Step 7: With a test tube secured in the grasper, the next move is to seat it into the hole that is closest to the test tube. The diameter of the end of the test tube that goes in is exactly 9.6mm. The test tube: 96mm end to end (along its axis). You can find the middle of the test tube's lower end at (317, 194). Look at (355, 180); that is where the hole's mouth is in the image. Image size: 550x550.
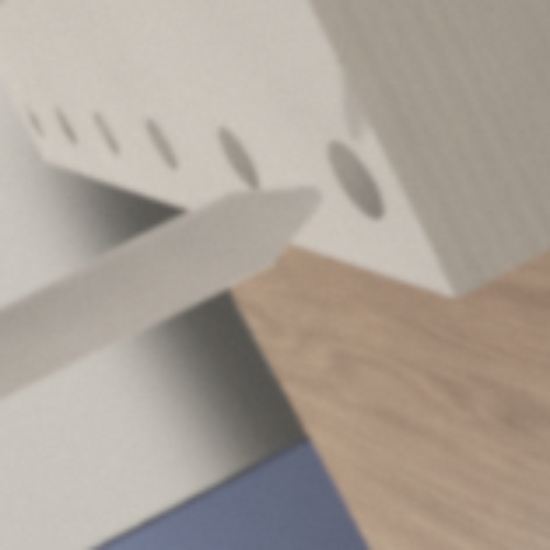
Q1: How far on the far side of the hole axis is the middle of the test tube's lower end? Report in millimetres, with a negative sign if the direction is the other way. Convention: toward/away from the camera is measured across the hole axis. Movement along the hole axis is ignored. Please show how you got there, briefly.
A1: Leading end at (317, 194), hole at (355, 180)
Gap along the axis ≈ 4.1 mm
Pushed straight in, it lands at (349, 177)
Its miss has a component of 3.2 px farther from the camera
Scale that way ≈ 3.09 px/mm
Offset = 3.2 / 3.09 = 1.0 mm
So: 1.0
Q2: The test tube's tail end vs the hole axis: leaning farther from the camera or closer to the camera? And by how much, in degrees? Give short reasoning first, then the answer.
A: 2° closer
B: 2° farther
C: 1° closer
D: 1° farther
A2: If it were straight, the test tube would be seen about 72° from end-on
It's seen about 70° from end-on
Its tail end leans 72 - 70 = 2° closer to the camera, so its leading end points farther from the camera
So: A
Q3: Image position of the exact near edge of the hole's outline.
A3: (369, 172)
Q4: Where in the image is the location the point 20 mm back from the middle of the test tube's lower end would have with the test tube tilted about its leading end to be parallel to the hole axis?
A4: (161, 277)
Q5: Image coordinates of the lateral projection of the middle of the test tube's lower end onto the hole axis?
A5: (322, 197)
